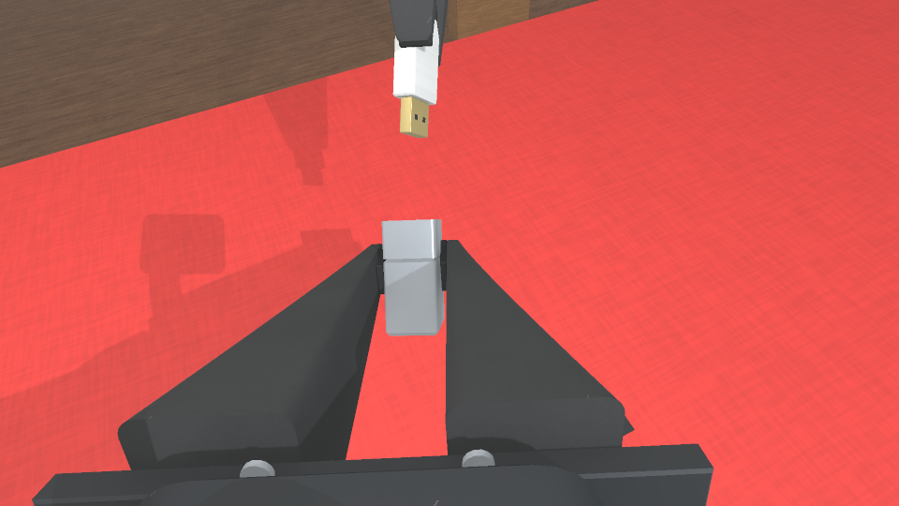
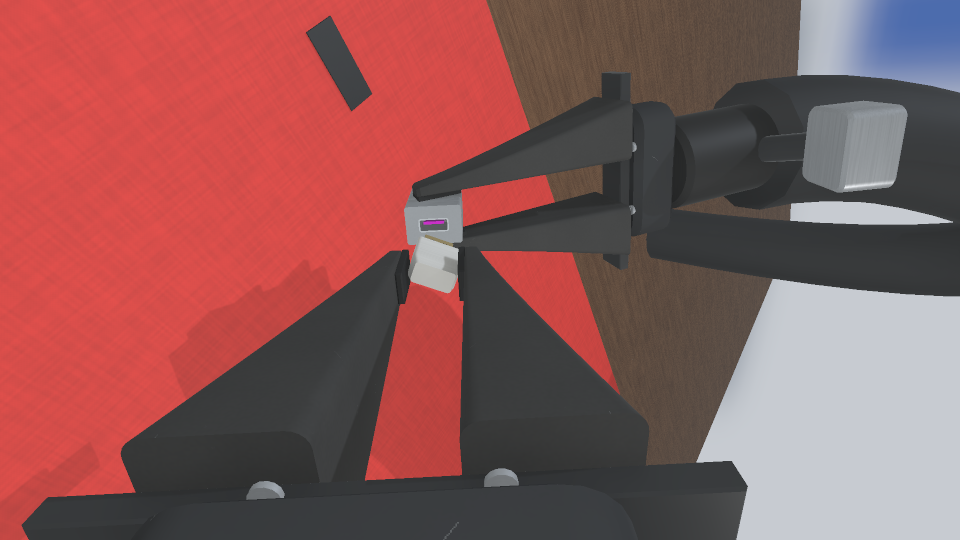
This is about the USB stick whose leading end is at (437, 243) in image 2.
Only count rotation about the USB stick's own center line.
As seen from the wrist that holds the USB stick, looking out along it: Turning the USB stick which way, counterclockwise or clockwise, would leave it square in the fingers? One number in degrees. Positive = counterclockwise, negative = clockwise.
23

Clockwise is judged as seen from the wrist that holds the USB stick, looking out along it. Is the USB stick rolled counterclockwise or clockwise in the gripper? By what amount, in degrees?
23° clockwise

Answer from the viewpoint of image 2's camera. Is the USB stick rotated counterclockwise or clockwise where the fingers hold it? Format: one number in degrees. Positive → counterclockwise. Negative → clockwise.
-23

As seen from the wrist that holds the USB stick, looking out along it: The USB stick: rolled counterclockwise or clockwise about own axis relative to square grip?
clockwise

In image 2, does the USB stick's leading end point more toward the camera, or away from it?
away
